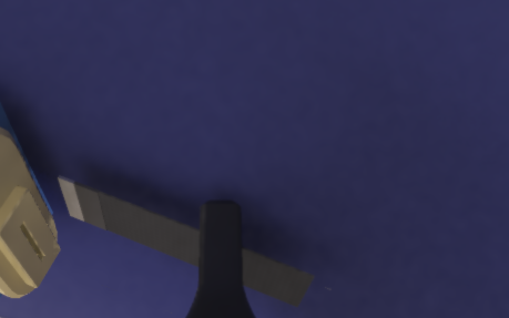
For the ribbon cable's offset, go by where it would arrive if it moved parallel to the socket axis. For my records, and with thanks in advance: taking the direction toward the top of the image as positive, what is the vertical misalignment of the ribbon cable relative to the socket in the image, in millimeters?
+12.3 mm

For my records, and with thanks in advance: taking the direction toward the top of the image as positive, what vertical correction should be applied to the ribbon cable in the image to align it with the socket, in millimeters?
-12.3 mm

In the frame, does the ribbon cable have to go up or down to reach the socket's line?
It has to go down in the frame.

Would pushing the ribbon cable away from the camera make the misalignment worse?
No

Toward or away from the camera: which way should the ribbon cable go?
Away from the camera

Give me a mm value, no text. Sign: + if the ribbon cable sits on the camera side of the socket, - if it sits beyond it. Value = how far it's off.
1.8

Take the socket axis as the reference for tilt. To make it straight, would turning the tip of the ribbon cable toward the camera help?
No

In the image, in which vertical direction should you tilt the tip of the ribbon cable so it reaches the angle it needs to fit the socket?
Down

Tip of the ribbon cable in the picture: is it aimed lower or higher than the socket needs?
higher

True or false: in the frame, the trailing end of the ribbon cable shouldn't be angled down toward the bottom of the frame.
True
